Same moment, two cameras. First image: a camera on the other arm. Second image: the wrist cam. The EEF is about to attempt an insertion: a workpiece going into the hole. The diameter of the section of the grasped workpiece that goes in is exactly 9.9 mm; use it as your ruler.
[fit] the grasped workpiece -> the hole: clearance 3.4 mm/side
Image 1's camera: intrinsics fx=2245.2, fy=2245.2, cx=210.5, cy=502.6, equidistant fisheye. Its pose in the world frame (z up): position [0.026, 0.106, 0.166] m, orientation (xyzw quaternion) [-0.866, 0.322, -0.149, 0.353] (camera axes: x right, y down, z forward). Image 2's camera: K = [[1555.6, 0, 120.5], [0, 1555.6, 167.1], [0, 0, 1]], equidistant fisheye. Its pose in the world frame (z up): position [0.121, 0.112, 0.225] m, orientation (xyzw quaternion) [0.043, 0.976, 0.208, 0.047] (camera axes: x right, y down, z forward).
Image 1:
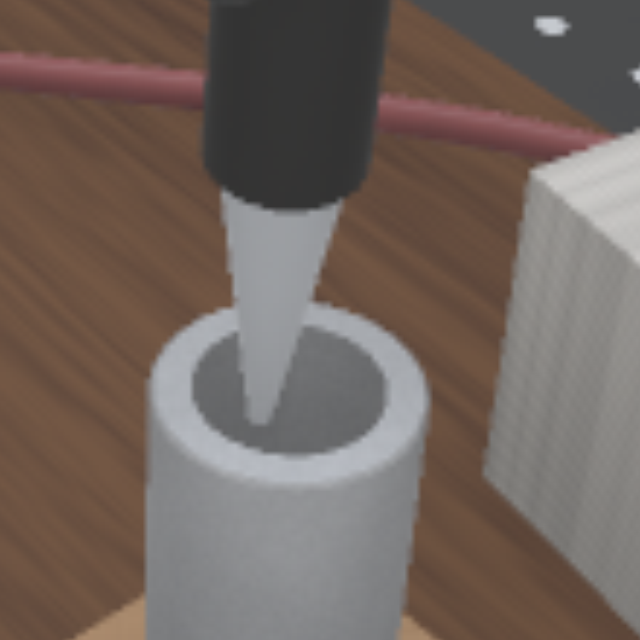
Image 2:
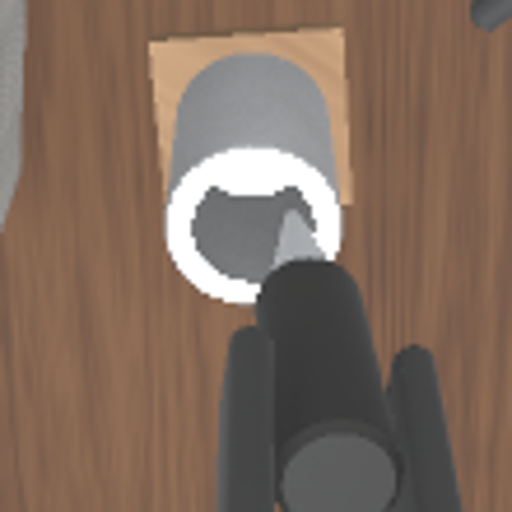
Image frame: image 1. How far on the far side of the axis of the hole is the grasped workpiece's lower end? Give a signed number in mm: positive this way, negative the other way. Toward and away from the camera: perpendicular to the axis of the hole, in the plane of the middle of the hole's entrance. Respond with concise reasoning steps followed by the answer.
Image 1: leading end at (259, 415), hole at (289, 387)
Image 2: leading end at (292, 217), hole at (253, 228)
Let g be the gap along the axis, d the offset away from image 1's camera, and s the offset to the right in image 1
s ≈ -2.3 mm
In image 1 it looks -2.5 mm out along the axis: 0.74 g + 0.67 d + 0.01 s = -2.5
In image 2 it looks 5.1 mm across the axis (right is positive): -0.67 d - 0.75 s = 5.1
Solving: g = 1.2 mm, d = -5.0 mm
Final answer: -5.0
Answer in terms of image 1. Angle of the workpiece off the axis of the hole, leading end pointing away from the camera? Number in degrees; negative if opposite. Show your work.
If it were straight, the workpiece would be seen about 47° from end-on
It's seen about 42° from end-on
Its rear end leans 47 - 42 = 5° towards the camera, so its leading end points away from the camera
Final answer: 5
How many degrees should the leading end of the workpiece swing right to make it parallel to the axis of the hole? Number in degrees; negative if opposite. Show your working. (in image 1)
Leading end at (259, 415)
30 mm back along its center line: (287, 140)
If it were straight, that would be at (277, 117)
The difference has a component of 11.0 px right
At about 13.67 px/mm, that's 11.0 / 13.67 = 0.8 mm
Its rear end leans asin(0.8 / 30) = 2° that way, so its leading end points left
Final answer: 2
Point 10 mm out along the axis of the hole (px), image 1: (296, 296)
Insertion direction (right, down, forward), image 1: [-0.03, 0.71, 0.71]
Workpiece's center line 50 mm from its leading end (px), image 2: (323, 393)
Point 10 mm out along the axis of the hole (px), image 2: (253, 263)
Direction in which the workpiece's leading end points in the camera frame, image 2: [0.04, -0.33, 0.94]
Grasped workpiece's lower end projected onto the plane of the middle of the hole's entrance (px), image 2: (292, 212)
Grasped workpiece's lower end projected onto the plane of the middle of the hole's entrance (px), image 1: (259, 426)
